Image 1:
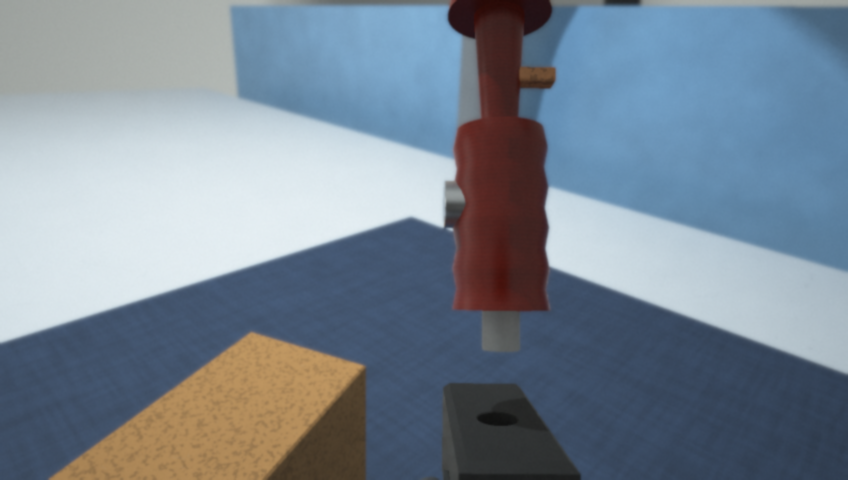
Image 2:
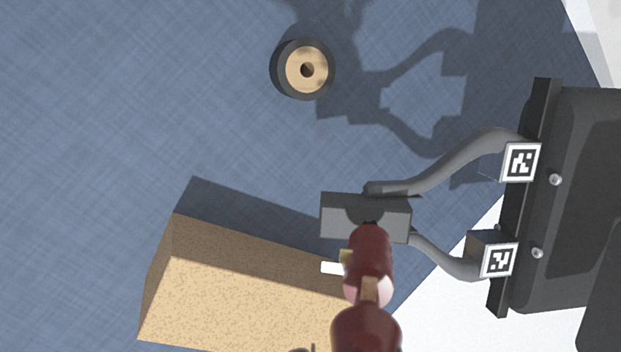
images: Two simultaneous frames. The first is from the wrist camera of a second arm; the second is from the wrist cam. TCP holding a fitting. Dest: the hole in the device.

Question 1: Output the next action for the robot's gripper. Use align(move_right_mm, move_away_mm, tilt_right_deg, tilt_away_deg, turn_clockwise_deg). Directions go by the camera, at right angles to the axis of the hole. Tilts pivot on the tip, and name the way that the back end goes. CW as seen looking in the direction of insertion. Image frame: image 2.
align(0.7, 0.8, 6, 2, 0)
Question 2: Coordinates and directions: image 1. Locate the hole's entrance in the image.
(497, 418)
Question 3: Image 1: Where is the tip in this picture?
(501, 350)
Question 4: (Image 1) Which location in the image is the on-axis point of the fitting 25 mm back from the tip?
(500, 185)
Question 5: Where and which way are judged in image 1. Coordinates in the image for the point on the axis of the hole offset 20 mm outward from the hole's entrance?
(499, 282)
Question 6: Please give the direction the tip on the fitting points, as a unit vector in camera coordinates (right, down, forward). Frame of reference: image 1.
[-0.01, 0.99, -0.11]
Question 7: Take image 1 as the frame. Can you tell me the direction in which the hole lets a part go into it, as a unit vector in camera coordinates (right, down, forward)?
[-0.01, 1.00, 0.00]
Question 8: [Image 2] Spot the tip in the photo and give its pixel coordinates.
(369, 236)
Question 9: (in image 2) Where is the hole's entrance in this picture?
(369, 226)
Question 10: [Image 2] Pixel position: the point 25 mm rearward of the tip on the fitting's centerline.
(368, 272)
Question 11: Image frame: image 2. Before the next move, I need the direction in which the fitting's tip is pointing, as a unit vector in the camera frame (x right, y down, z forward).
[0.17, -0.28, 0.94]
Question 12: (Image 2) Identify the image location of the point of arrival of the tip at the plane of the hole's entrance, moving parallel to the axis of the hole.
(367, 224)
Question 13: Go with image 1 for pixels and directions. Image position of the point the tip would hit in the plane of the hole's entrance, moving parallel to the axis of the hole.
(500, 416)
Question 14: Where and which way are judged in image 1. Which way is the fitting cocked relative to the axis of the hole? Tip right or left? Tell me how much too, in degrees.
Right, 1 deg
